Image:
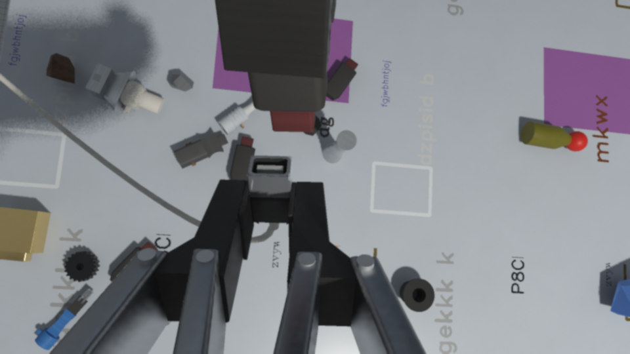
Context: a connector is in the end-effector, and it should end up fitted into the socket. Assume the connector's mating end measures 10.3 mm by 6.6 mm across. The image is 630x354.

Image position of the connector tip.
(294, 124)
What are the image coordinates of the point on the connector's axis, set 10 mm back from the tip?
(290, 91)
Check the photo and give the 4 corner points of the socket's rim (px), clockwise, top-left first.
(254, 157), (288, 158), (286, 174), (251, 173)
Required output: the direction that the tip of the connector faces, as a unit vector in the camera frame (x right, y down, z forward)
[0.05, 0.70, 0.71]
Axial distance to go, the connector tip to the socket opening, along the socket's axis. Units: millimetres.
28.5 mm
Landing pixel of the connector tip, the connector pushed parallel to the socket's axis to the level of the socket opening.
(296, 201)
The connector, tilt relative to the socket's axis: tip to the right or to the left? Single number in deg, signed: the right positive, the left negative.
4
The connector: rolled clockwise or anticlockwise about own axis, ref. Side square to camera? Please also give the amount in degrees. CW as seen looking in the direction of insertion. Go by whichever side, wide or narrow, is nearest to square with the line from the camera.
clockwise, 11°
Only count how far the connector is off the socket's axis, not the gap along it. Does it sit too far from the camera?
No.
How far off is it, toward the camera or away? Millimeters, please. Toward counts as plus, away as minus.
+16.0 mm
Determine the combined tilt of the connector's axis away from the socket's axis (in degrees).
4°
